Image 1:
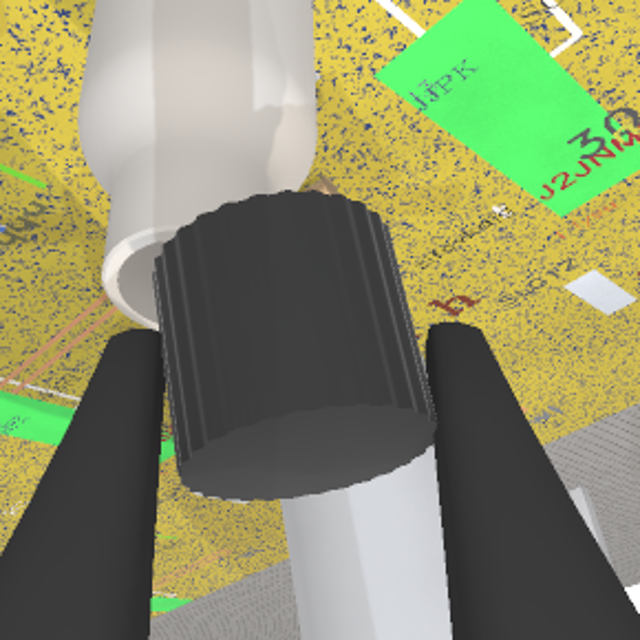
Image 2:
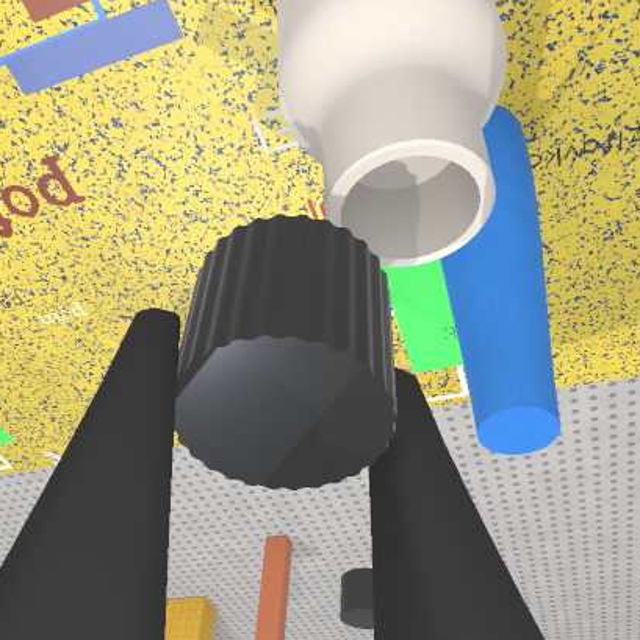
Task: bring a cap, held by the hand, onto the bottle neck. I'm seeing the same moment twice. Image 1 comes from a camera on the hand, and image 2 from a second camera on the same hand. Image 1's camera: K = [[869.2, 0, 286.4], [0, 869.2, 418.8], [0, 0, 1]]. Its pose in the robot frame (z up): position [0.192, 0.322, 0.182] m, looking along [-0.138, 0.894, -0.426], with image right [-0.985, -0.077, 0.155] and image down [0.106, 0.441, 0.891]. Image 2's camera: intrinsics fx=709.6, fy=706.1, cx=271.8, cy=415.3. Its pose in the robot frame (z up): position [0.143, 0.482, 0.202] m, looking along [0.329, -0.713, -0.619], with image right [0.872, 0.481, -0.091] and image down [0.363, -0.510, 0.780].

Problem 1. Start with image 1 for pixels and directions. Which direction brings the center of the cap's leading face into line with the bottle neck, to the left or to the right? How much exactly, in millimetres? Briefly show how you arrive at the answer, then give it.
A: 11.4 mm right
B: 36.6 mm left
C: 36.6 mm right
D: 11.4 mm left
Leading end at [272, 265], bottle neck at [189, 287]
Gap along the axis ≈ 9.5 mm
Pushed straight on, it lands at [272, 210]
Its miss has a component of 80.6 px to the right
Scale that way ≈ 7.08 px/mm
Offset = 80.6 / 7.08 = 11.4 mm
Answer: D
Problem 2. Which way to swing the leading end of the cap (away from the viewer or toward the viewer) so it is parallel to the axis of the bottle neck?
away
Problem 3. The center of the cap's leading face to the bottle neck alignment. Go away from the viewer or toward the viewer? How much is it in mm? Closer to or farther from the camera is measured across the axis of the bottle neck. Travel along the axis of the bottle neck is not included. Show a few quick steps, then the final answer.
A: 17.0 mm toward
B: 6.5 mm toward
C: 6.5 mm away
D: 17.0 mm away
Image 1: leading end at [272, 265], bottle neck at [189, 287]
Image 2: leading end at [292, 298], bottle neck at [409, 211]
Let g be the gap along the axis, d the offset away from image 1's camera, and s the offset to the right in image 1
s ≈ 11.4 mm
In image 1 it looks -3.7 mm out along the axis: 0.78 g + 0.63 d - 0.03 s = -3.7
In image 2 it looks 9.6 mm out along the axis: 0.7 g - 0.51 d - 0.5 s = 9.6
Solving: g = 9.4 mm, d = -17.0 mm
Answer: D
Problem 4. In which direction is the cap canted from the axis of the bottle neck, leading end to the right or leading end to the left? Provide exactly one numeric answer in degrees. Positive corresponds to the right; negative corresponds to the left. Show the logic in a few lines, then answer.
Leading end at [272, 265]
20 mm back along its center line: [299, 407]
If it were straight, that would be at [272, 397]
The difference has a component of 28.9 px to the right
At about 8.44 px/mm, that's 28.9 / 8.44 = 3.4 mm
Its back end leans asin(3.4 / 20) = 10° that way, so its leading end points to the left
Answer: -10
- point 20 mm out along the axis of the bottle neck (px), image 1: [182, 401]
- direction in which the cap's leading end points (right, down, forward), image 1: [-0.17, -0.92, 0.36]
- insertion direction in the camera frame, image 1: [-0.01, -0.86, 0.51]
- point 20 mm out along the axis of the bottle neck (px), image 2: [424, 313]
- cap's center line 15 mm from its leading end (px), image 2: [286, 363]
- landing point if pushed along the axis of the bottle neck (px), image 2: [290, 254]
